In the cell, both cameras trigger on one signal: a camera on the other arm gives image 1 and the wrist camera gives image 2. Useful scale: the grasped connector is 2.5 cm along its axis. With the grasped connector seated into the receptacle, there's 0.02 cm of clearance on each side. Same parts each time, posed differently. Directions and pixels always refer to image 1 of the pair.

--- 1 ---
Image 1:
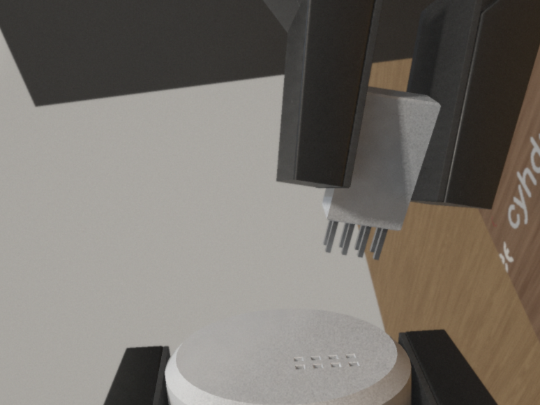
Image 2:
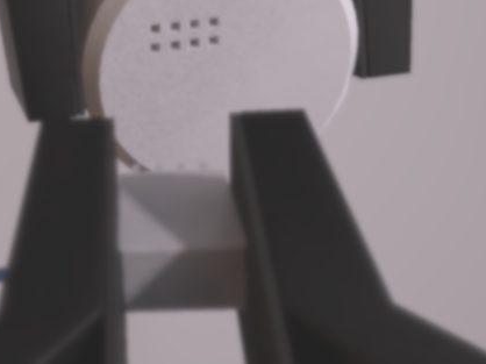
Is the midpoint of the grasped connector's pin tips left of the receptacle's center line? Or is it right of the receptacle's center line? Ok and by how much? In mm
4.2 mm right

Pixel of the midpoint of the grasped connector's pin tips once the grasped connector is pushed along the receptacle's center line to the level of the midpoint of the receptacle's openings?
(352, 328)

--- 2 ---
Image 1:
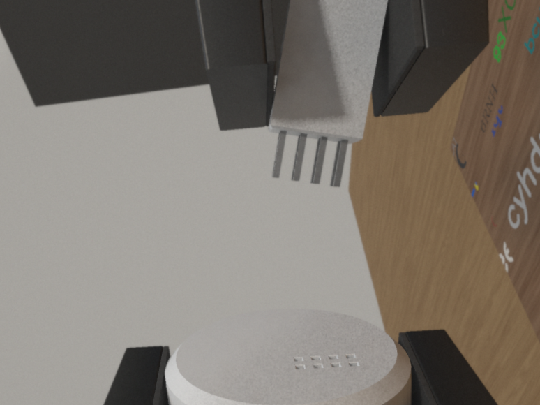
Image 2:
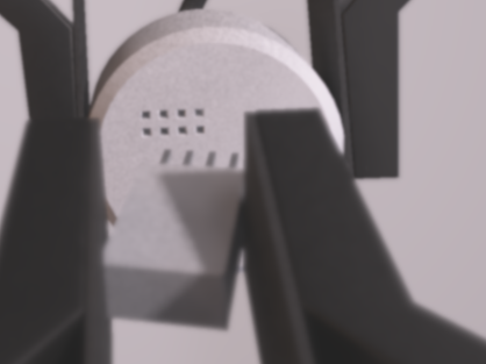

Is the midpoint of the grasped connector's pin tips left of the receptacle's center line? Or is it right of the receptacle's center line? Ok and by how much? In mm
1.7 mm left

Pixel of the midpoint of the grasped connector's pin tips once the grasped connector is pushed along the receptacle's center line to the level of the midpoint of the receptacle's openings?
(313, 373)

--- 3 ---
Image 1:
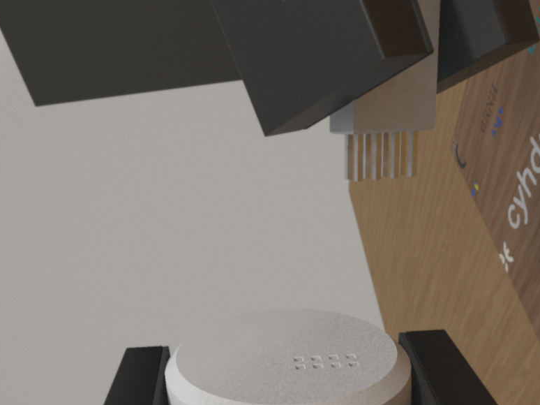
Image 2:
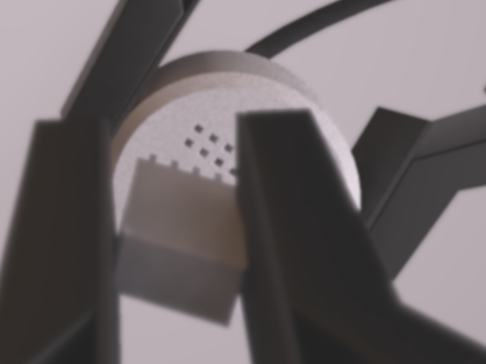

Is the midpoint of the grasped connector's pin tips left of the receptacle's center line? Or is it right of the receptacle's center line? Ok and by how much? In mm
7.9 mm right

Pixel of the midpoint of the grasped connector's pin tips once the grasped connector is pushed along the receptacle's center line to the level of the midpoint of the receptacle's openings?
(382, 365)

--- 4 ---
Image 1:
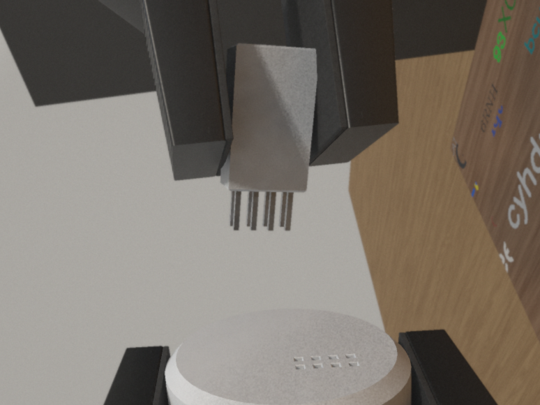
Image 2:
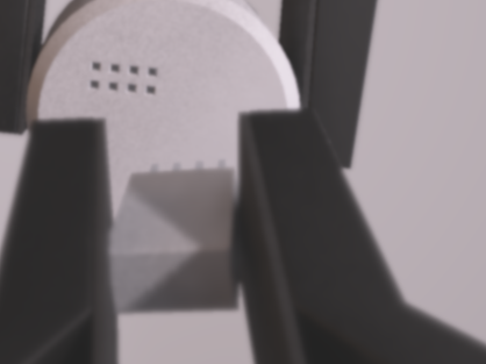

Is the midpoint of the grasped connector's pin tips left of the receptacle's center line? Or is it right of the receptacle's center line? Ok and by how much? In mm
8.5 mm left

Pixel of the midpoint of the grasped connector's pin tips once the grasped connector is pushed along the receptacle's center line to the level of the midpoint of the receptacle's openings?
(267, 350)

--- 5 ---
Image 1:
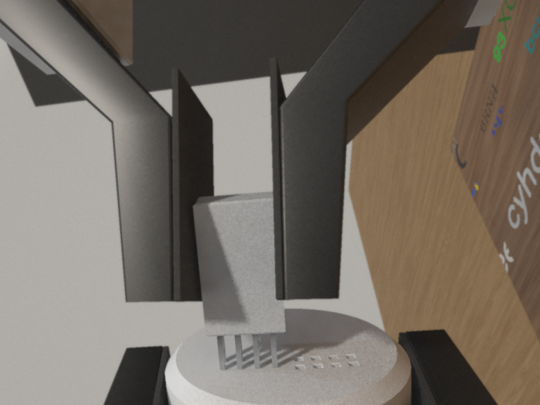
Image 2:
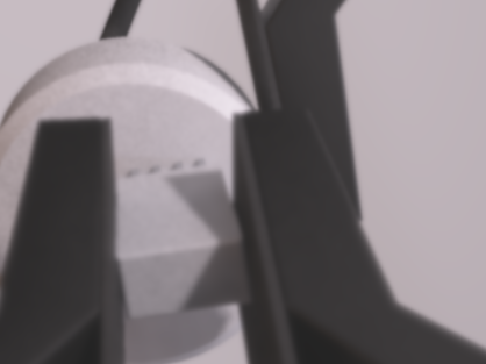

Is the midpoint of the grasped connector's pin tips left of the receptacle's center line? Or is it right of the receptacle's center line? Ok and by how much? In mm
11.2 mm left

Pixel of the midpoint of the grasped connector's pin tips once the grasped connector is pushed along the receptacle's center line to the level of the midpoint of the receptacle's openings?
(248, 364)
